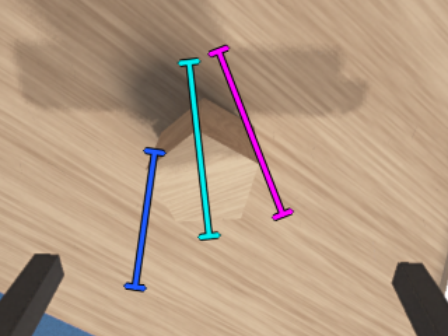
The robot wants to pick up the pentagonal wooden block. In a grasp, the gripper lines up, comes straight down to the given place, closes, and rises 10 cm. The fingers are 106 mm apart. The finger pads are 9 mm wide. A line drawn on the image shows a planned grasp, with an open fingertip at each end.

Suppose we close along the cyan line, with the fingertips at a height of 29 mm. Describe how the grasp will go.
It's held firmly, and lifts cleanly.
